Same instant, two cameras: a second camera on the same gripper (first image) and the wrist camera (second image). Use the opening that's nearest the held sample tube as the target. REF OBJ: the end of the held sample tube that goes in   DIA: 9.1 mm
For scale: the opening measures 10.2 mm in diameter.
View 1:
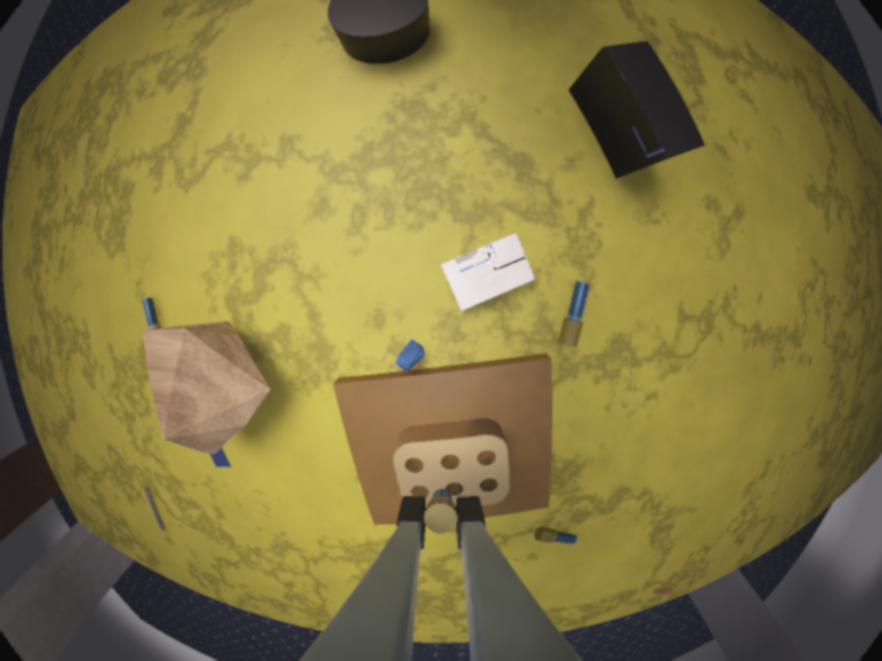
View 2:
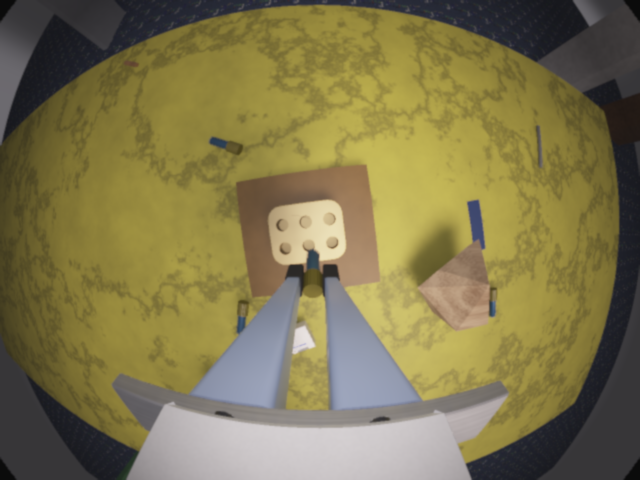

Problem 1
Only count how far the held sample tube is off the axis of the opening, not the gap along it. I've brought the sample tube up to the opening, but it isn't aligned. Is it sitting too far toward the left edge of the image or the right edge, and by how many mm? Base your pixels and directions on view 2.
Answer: The right edge, 4.1 mm
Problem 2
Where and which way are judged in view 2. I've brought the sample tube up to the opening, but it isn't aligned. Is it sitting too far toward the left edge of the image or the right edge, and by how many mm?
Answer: The right edge, 4.1 mm
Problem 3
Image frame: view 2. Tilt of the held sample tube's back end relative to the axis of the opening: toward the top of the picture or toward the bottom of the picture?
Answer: Down
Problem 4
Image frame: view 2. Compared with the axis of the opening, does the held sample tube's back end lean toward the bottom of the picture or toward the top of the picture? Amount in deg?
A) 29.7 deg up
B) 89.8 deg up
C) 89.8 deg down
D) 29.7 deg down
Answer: D
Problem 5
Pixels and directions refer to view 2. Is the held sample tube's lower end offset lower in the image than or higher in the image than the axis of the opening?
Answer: Lower
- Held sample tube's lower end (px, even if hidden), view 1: (442, 498)
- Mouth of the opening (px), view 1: (450, 462)
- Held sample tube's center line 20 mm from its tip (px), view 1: (441, 508)
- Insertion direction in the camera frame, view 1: [0.01, -0.22, 0.98]
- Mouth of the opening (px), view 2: (308, 245)
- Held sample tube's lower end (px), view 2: (313, 253)
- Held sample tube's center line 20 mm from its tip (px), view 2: (313, 273)
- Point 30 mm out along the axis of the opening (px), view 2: (307, 249)
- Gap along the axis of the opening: 31.8 mm
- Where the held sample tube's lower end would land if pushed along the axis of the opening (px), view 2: (313, 248)
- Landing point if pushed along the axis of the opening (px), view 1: (442, 458)
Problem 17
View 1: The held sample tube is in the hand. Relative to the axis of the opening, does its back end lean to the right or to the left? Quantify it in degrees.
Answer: 0.2 deg left
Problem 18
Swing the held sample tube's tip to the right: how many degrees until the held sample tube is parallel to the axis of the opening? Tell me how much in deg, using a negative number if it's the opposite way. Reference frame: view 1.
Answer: -0.2
